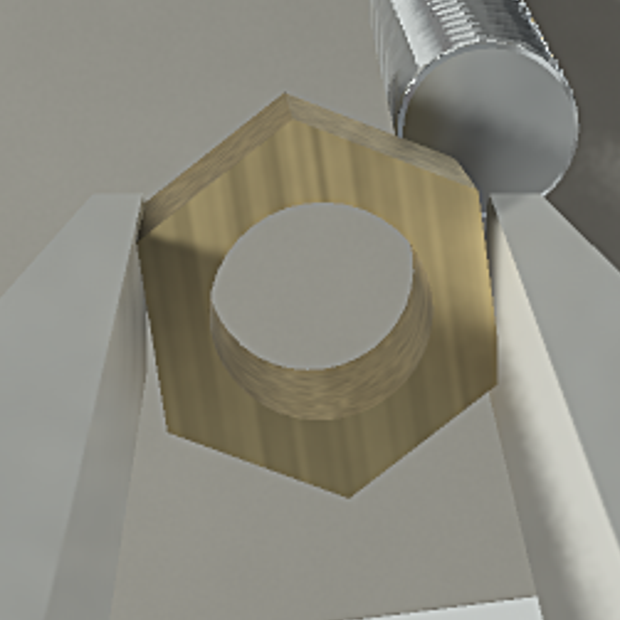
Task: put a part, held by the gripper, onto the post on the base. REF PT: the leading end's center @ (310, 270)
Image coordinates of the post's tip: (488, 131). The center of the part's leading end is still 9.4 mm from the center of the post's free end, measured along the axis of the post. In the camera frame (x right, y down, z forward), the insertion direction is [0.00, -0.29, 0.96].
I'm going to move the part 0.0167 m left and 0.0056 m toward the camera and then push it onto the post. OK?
No. That move goes the wrong way. Swing the part's tail end 3.6 degrees left and 6.0 degrees away from the camera, pivoting on its leading end. Move the part 0.0167 m right and 0.0056 m toward the camera. Then push it straight on.
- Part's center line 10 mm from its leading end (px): (318, 300)
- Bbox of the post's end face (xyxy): [402, 48, 574, 213]
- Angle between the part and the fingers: 6.5 degrees
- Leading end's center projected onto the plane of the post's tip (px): (308, 232)
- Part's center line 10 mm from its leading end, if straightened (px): (313, 315)
